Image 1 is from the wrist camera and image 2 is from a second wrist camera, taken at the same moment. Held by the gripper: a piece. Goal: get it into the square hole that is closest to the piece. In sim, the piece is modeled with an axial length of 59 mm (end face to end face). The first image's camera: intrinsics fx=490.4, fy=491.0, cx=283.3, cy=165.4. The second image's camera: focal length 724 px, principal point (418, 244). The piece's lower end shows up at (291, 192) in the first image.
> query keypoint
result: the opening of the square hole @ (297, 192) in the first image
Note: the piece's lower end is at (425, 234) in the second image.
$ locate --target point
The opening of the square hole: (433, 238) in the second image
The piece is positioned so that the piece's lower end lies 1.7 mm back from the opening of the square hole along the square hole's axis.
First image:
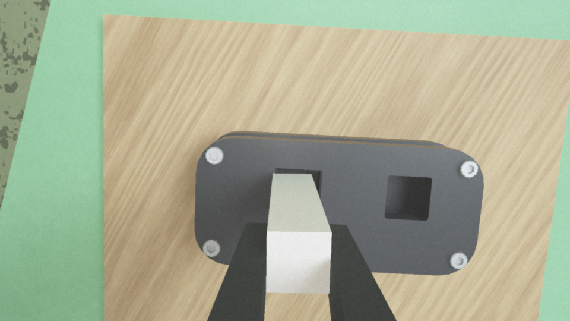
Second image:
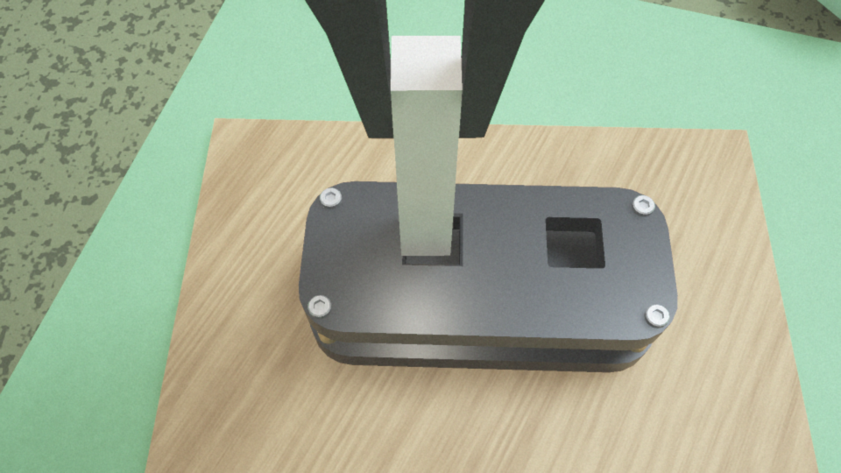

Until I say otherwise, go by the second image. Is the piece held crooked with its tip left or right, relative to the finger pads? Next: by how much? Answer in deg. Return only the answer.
0°
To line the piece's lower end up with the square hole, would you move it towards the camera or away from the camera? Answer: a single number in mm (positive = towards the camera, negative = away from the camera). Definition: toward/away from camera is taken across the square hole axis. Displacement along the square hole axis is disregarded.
0.3
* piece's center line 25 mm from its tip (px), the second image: (425, 176)
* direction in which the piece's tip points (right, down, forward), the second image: [0.01, 0.45, 0.89]
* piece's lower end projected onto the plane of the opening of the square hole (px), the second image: (425, 237)
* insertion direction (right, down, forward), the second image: [0.01, 0.45, 0.89]
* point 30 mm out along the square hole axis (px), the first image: (301, 218)
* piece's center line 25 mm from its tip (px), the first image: (293, 213)
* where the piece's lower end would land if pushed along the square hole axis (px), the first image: (291, 191)
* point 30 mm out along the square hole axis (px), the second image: (434, 169)
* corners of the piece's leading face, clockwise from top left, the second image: (401, 213), (449, 212), (450, 255), (401, 255)
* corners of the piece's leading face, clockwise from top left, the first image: (273, 173), (311, 174), (310, 211), (272, 210)
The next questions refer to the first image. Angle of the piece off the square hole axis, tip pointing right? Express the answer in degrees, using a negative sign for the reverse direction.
0
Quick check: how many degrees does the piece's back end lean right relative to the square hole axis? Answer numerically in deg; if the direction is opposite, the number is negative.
0
